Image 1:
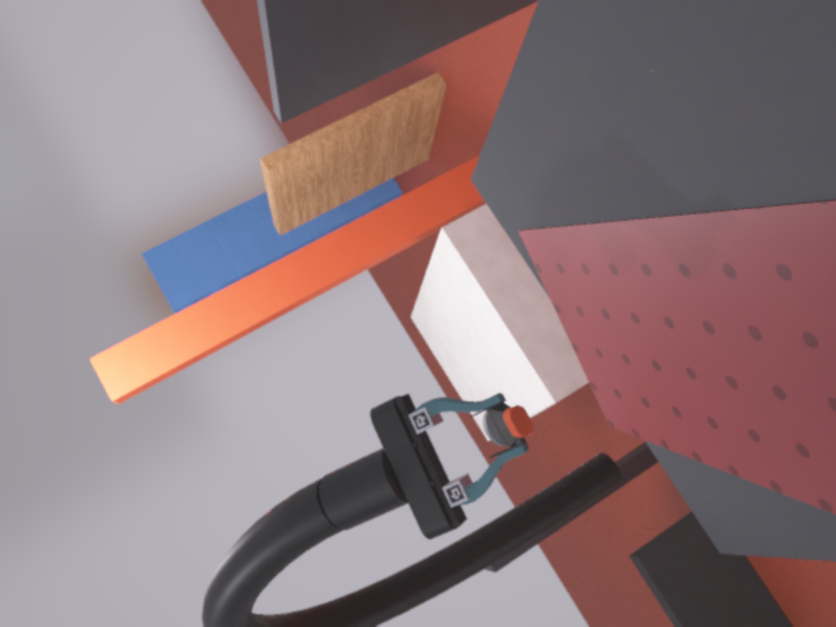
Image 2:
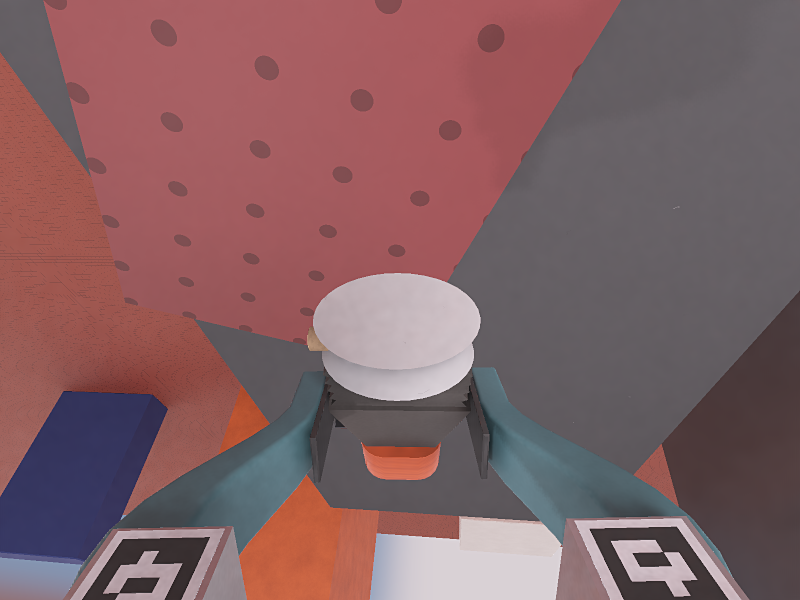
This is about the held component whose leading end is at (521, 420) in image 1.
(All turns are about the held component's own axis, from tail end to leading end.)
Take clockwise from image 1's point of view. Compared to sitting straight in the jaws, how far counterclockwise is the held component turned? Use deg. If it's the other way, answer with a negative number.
2
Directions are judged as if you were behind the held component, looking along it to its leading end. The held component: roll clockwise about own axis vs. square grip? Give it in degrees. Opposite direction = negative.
2
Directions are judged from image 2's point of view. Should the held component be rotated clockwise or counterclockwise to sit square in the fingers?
Counterclockwise
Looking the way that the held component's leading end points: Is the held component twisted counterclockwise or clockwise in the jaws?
Clockwise
